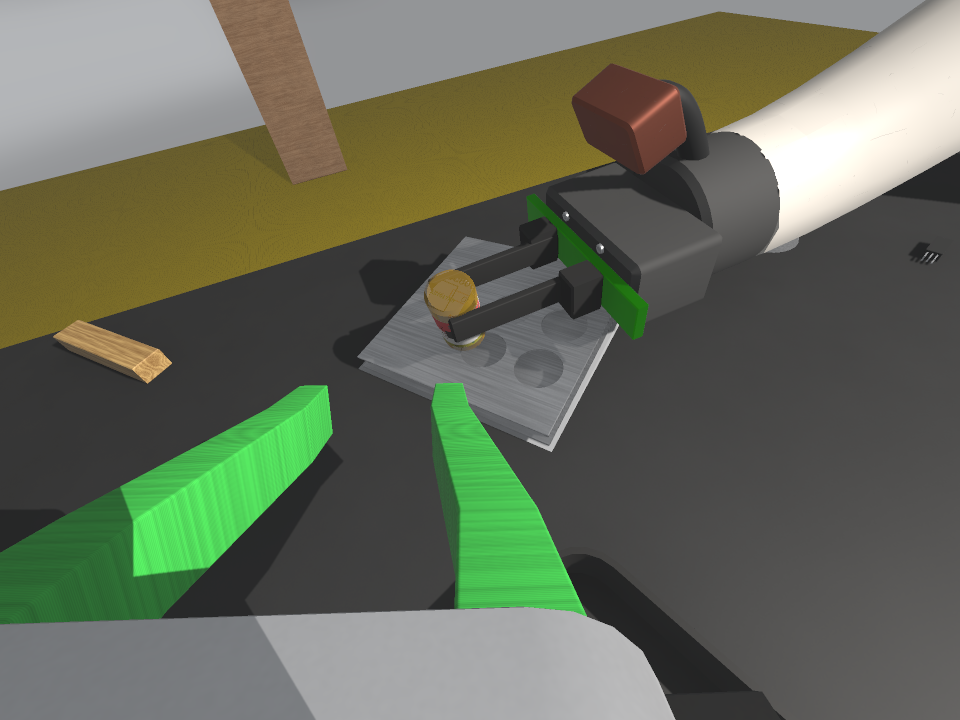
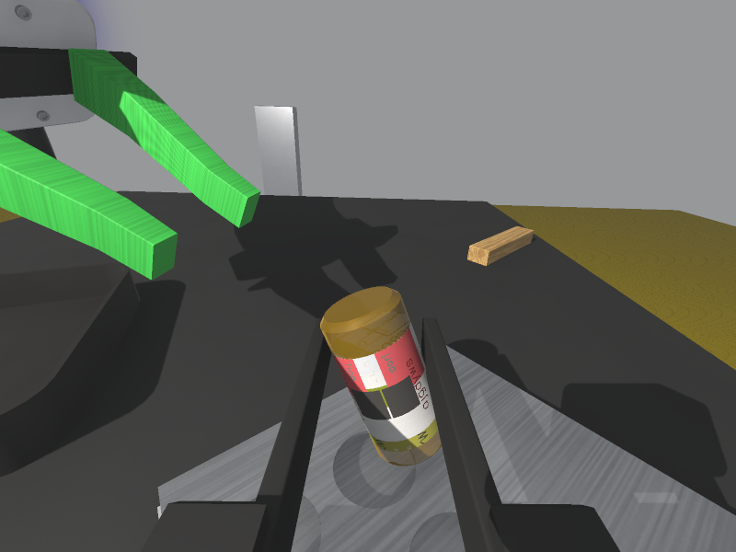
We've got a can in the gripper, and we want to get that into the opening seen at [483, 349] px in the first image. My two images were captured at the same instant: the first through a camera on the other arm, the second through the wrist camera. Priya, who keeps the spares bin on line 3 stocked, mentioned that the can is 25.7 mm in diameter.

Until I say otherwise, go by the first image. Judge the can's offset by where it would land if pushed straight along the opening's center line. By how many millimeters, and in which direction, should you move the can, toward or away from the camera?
12 mm toward the camera
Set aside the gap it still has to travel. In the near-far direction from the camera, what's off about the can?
It's too far from the camera.
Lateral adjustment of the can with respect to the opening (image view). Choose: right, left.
Right
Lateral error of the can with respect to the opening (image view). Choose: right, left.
Left
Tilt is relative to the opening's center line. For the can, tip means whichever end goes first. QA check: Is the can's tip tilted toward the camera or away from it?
The tip is tilted 20° away from the camera.
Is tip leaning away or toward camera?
away
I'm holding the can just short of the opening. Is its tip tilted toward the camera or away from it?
Away from the camera.
